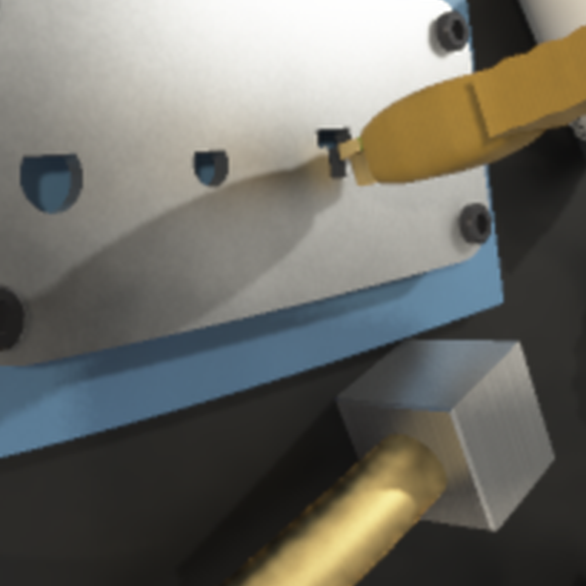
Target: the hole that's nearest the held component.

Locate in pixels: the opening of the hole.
(336, 153)
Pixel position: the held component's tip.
(356, 165)
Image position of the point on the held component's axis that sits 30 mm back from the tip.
(534, 95)
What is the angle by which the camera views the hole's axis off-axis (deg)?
47°
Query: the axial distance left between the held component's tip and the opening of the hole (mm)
1.6 mm
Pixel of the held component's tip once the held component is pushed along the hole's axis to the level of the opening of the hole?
(348, 166)
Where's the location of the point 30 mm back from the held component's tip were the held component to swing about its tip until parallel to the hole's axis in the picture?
(545, 142)
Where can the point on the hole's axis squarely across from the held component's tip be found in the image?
(344, 152)
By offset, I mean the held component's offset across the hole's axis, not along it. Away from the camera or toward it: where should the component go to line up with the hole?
Toward it
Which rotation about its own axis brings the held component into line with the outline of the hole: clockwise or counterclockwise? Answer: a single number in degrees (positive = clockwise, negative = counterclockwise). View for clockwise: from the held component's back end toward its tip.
+2
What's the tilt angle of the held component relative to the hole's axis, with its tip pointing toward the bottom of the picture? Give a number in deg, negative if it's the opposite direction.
+11
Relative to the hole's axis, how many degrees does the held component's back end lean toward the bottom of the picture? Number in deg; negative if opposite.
-11
